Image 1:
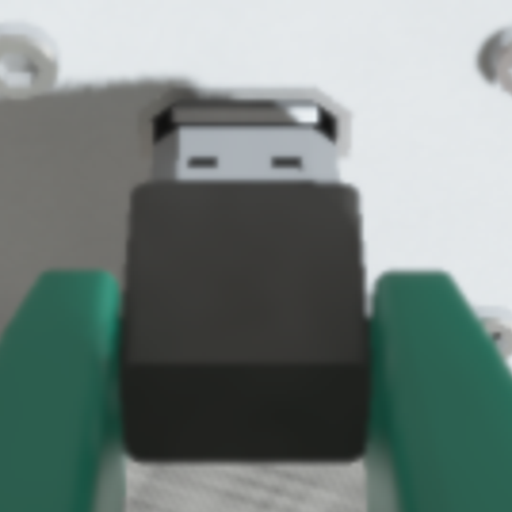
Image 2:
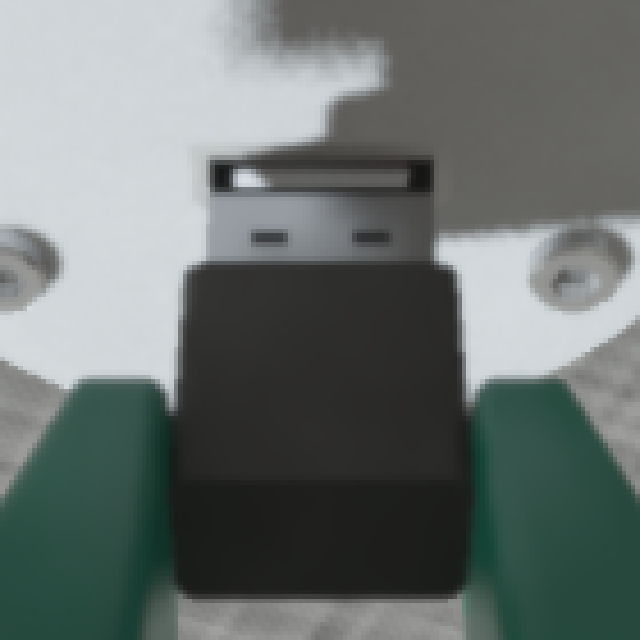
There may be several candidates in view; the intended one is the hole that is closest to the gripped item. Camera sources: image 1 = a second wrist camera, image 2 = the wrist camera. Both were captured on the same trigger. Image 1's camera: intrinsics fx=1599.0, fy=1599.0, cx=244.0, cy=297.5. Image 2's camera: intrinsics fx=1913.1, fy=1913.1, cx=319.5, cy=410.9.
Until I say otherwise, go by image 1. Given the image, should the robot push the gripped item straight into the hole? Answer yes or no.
Yes. It's lined up and straight, so slide it straight in.
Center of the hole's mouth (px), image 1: [244, 122]
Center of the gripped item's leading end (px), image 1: [245, 148]
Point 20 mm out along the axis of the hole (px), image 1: [245, 310]
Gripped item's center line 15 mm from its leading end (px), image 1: [245, 288]
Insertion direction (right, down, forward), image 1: [0.00, -0.72, 0.69]
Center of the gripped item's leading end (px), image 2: [320, 220]
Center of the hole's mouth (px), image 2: [321, 187]
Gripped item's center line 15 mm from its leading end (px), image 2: [320, 390]
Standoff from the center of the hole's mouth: 0.31 cm
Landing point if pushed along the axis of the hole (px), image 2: [320, 188]
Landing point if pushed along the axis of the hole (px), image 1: [245, 122]
